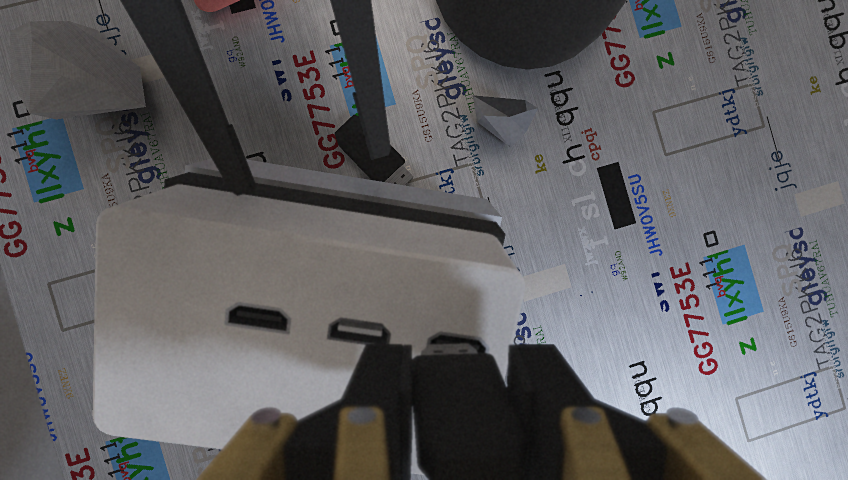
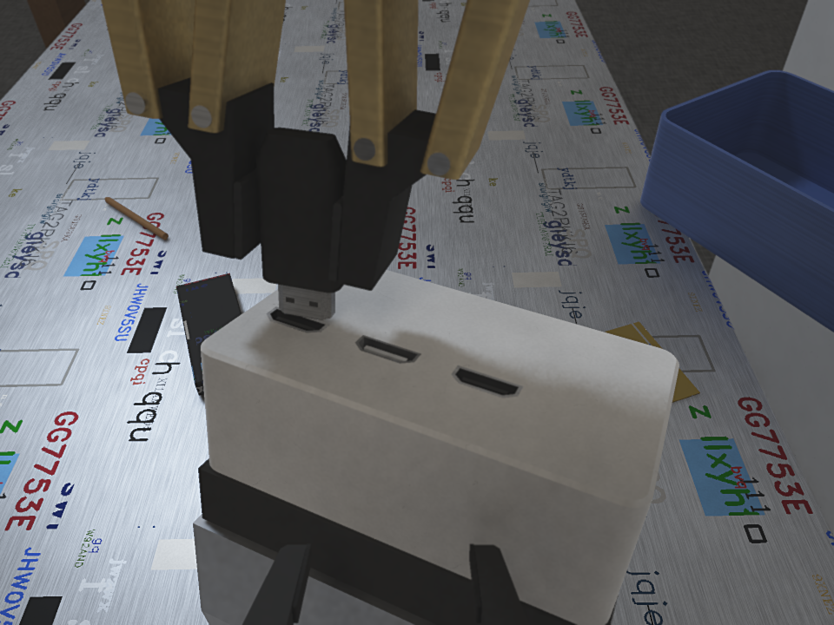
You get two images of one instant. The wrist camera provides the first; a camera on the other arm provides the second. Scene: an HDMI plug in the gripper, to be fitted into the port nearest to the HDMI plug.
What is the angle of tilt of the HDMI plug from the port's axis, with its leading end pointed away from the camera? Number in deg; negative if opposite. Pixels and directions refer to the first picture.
-0.6

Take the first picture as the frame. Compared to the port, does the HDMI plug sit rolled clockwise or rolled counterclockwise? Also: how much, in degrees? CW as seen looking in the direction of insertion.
9.7° counterclockwise

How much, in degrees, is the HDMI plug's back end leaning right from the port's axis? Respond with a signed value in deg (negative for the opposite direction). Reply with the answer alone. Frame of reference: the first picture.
2.1

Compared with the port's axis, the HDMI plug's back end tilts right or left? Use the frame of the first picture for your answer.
Right

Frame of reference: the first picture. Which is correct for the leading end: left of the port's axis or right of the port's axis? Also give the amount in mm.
2.7 mm left

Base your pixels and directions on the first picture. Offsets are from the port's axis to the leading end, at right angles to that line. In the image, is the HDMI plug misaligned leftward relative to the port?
Yes

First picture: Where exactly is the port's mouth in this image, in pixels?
(458, 346)

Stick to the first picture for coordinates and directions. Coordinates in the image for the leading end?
(448, 351)

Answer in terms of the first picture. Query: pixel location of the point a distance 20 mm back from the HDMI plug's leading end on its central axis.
(458, 394)

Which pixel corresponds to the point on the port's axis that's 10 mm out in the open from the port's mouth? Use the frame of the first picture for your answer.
(461, 364)

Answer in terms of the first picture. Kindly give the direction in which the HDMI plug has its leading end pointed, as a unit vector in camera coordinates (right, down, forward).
[-0.07, -0.25, 0.97]

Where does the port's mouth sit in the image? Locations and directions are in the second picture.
(295, 321)

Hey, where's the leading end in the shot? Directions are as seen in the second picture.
(305, 313)

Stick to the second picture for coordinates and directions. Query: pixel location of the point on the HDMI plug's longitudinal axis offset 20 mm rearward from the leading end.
(303, 239)

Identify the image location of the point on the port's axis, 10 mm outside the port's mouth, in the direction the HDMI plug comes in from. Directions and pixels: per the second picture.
(295, 286)

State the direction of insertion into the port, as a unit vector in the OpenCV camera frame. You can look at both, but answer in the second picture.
[-0.09, 0.86, 0.50]

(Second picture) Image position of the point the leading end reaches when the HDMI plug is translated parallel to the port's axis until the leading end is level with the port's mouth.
(305, 323)

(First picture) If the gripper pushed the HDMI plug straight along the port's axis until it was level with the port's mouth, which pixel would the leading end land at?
(447, 346)

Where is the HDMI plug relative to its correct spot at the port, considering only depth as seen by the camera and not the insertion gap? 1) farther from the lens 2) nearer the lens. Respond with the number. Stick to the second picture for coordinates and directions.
2

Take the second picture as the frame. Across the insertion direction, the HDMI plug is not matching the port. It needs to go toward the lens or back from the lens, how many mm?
Back from the lens, 1.0 mm.
